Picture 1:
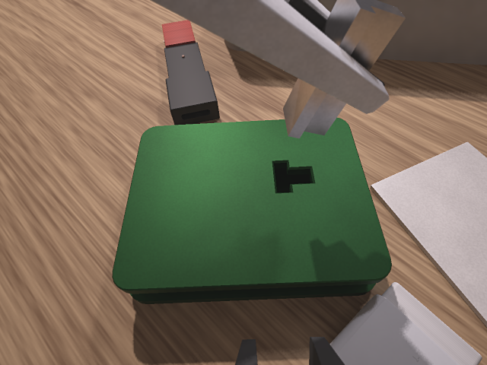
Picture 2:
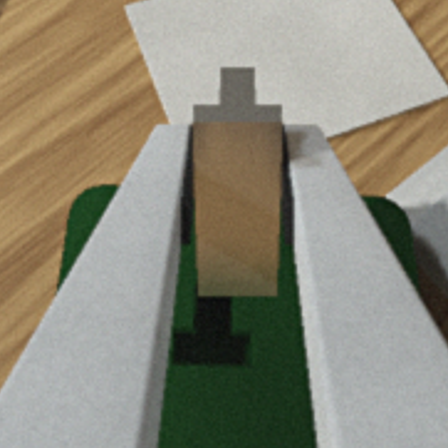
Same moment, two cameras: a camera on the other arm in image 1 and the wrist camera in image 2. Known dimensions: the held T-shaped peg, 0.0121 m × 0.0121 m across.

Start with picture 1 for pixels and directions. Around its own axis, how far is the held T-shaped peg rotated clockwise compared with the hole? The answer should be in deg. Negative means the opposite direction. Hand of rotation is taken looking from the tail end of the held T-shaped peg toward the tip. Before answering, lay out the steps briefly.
Across its tip, its midline runs from (285, 121) to (322, 129)
Matched to the hole, that would run from (285, 121) to (322, 129)
So it's rolled about 0°
=> 0
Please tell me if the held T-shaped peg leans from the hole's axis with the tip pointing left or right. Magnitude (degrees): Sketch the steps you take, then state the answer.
Tip at (304, 125)
30 mm back along its center line: (364, 26)
If it were straight, that would be at (321, 25)
The difference has a component of 43.5 px right
At about 4.75 px/mm, that's 43.5 / 4.75 = 9.2 mm
Its tail end leans asin(9.2 / 30) = 18° that way, so its tip points left
=> Left, 18°
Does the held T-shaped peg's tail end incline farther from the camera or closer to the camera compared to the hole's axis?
Farther
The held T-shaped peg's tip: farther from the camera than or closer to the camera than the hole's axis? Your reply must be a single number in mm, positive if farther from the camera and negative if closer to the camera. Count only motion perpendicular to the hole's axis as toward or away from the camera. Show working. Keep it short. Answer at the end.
Picture 1: tip at (304, 125), hole at (293, 175)
Picture 2: tip at (237, 264), hole at (214, 322)
Let g be the gap along the axis, d the offset away from picture 1's camera, and s the offset to the right in picture 1
s ≈ 0.7 mm
In picture 1 it looks 15.0 mm out along the axis: 0.58 g + 0.81 d = 15.0
In picture 2 it looks 2.3 mm across the axis (right is positive): -0.99 d + 0.14 s = 2.3
Solving: g = 29.0 mm, d = -2.2 mm
=> -2.2
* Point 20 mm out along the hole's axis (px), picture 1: (299, 140)
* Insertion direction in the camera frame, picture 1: [0.04, 0.56, 0.83]
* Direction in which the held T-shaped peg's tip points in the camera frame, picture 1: [-0.29, 0.60, 0.75]
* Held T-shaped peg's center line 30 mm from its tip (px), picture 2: (237, 119)
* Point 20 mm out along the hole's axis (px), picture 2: (220, 284)
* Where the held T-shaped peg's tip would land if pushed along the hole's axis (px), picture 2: (227, 322)
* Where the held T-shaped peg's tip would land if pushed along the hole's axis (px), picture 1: (294, 180)
